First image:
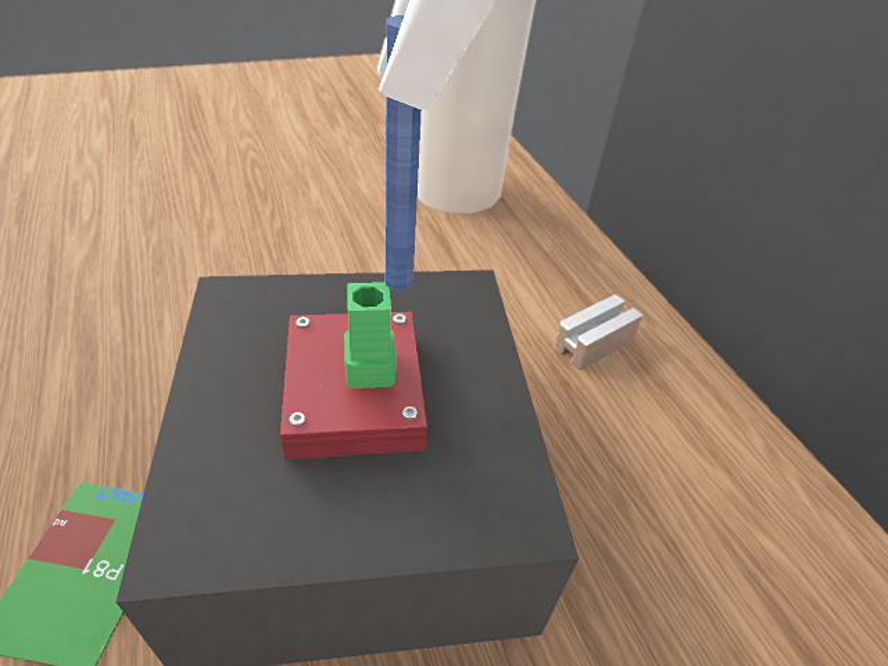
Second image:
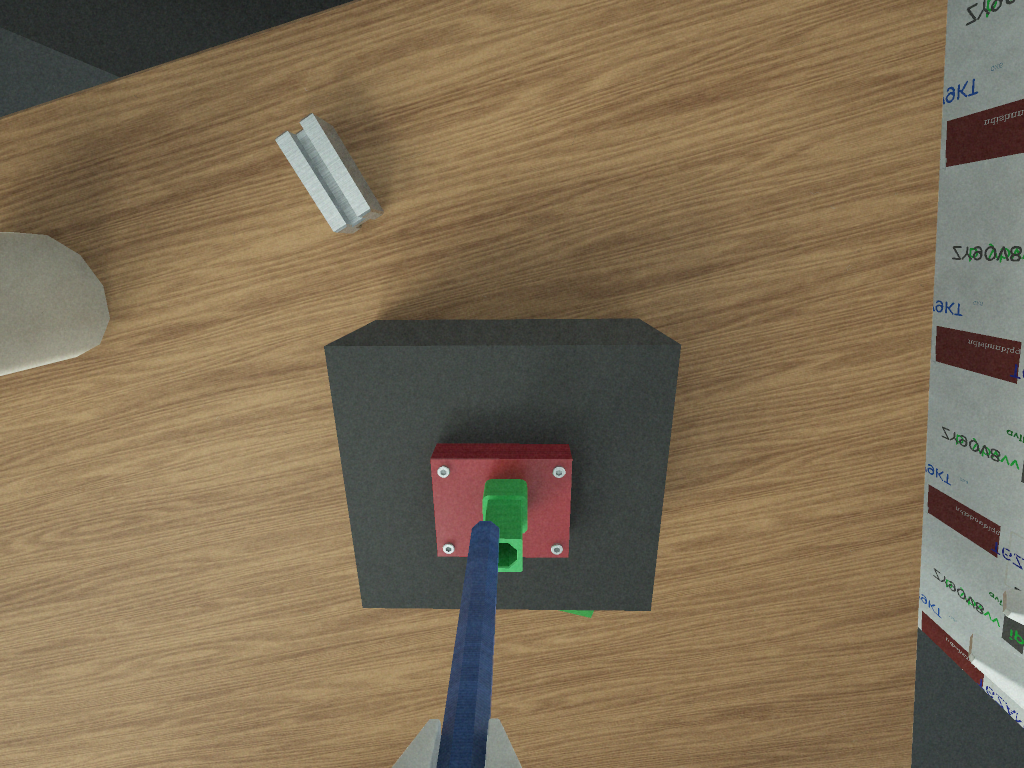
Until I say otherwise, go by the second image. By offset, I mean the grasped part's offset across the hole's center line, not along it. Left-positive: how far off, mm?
6.5 mm
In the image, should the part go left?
No
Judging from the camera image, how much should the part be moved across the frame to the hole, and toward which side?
6.5 mm toward the right
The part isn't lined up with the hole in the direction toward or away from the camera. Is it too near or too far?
Too near
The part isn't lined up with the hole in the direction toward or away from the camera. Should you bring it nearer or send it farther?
Farther
